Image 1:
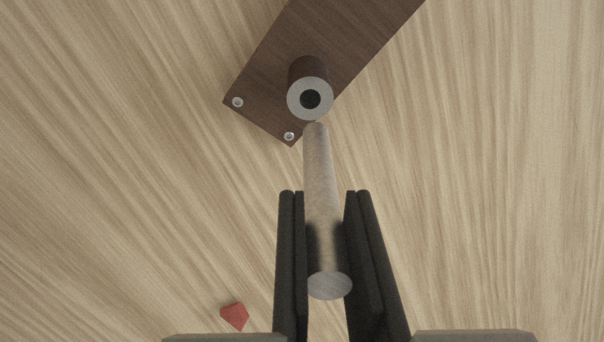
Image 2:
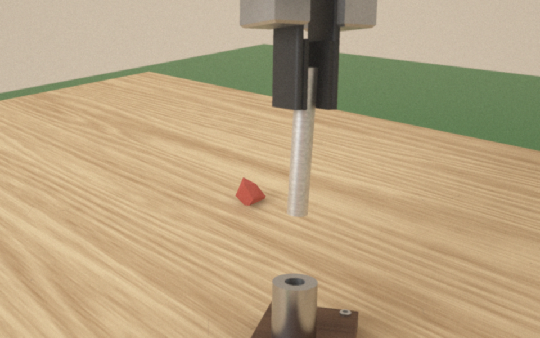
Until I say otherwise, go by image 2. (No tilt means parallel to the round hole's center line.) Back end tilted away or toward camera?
toward

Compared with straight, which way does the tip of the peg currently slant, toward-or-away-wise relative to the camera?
Away from the camera

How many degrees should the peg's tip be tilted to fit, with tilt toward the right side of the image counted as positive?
2°

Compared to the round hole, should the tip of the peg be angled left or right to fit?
Right.

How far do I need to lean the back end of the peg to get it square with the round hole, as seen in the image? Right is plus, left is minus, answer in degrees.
-2°

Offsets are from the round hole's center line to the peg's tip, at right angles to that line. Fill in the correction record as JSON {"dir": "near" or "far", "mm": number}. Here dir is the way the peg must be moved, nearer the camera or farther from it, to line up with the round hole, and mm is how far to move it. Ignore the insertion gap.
{"dir": "far", "mm": 1.4}
